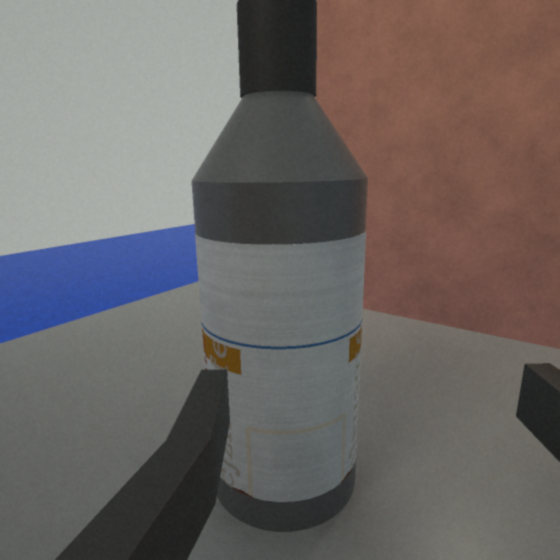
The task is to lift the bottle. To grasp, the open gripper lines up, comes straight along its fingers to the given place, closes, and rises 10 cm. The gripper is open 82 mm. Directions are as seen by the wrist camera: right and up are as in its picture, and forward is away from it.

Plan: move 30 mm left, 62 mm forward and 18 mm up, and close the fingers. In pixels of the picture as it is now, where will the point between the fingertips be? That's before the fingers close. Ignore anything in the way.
(271, 312)

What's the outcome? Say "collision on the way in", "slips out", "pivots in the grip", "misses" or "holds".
holds

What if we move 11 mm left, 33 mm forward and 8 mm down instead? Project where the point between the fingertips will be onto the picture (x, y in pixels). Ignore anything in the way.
(321, 389)
